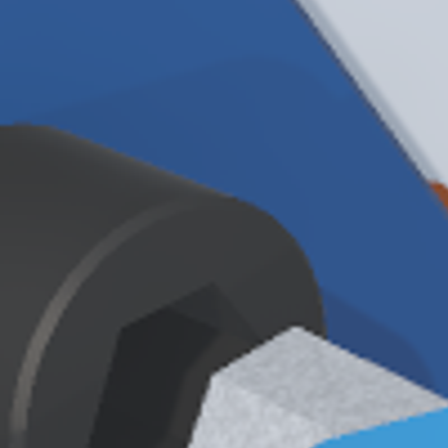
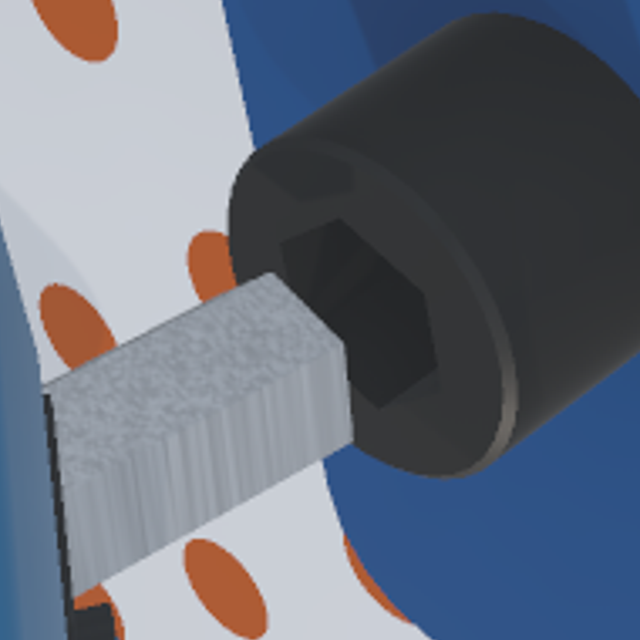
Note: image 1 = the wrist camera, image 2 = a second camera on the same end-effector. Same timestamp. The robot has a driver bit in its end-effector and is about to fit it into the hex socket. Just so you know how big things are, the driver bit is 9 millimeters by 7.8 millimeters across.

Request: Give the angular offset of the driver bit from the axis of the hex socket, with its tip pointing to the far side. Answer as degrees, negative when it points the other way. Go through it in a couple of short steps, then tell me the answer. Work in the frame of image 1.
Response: If it were straight, the driver bit would be seen about 47° from end-on
It's seen about 54° from end-on
Its back end leans 54 - 47 = 7° to the far side, so its tip points to the near side
=> -7
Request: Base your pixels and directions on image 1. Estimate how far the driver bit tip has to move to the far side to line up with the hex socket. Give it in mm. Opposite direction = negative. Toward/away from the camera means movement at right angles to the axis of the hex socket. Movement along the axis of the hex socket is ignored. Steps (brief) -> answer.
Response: Image 1: tip at (249, 426), hex socket at (181, 398)
Image 2: tip at (291, 363), hex socket at (359, 316)
Let g be the gap along the axis, d the offset away from image 1's camera, and s the offset downward in image 1
s ≈ -0.1 mm
In image 1 it looks 2.9 mm out along the axis: 0.71 g + 0.7 d = 2.9
In image 2 it looks 3.4 mm out along the axis: 0.84 g - 0.19 d - 0.51 s = 3.4
Solving: g = 4.0 mm, d = 0.1 mm
=> -0.1
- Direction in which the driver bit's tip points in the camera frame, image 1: [-0.79, -0.39, 0.48]
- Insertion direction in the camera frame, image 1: [-0.75, -0.32, 0.58]
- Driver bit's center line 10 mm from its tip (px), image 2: (112, 459)
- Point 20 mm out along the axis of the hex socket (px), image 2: (10, 562)
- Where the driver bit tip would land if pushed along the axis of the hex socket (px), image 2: (358, 315)
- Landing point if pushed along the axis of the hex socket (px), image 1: (182, 397)
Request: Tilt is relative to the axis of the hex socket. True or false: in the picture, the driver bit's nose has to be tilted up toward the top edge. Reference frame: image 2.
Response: True
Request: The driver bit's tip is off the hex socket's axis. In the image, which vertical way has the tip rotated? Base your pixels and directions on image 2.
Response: Down
